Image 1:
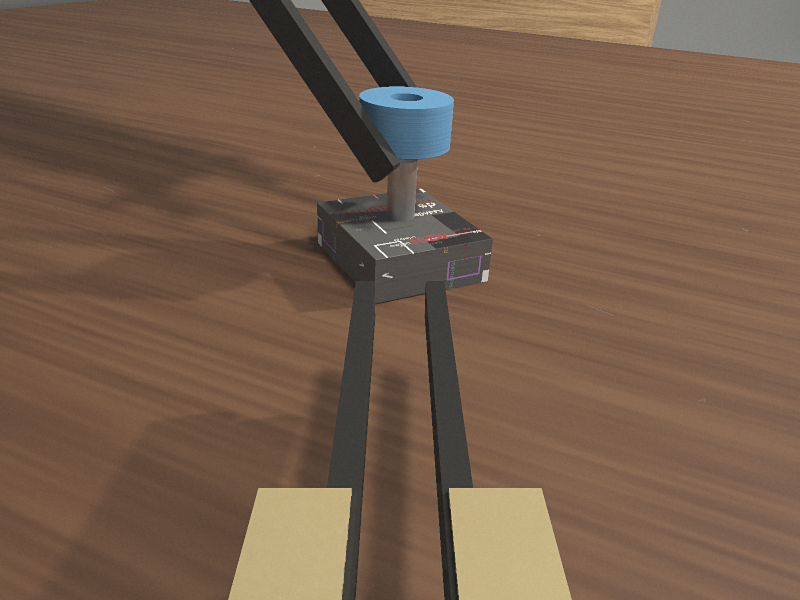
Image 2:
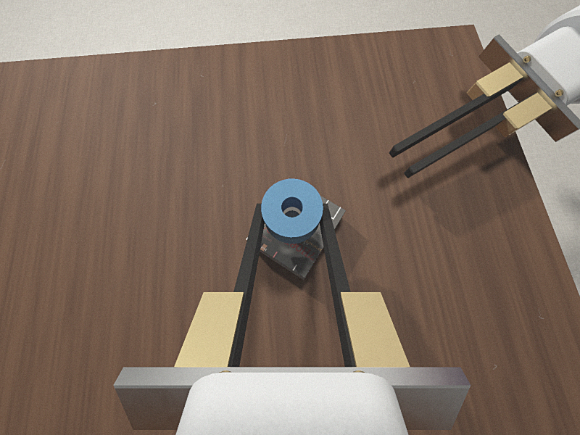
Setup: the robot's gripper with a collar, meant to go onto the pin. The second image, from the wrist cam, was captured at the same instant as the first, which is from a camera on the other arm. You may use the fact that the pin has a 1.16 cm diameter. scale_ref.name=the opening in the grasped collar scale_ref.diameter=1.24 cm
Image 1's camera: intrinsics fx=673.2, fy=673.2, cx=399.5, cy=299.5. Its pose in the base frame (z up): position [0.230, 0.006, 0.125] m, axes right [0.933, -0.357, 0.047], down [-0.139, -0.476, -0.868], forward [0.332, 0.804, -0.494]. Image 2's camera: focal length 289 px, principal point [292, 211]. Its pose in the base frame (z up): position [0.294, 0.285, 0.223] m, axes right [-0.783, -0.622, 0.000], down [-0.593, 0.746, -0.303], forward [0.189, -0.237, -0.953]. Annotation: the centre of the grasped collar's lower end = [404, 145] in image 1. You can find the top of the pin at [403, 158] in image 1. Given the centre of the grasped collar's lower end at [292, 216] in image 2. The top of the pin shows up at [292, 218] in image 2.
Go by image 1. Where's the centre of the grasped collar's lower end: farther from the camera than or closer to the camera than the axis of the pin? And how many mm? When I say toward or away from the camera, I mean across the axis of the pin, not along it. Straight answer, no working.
0 mm
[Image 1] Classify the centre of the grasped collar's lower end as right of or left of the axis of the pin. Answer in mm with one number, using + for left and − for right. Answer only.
0
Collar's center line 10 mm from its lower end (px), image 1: [405, 119]
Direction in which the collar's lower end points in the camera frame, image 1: [-0.05, 0.87, 0.49]
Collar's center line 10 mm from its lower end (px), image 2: [292, 211]
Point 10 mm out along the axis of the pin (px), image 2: [292, 214]
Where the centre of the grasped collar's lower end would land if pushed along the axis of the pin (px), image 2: [292, 218]
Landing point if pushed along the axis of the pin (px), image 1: [403, 158]
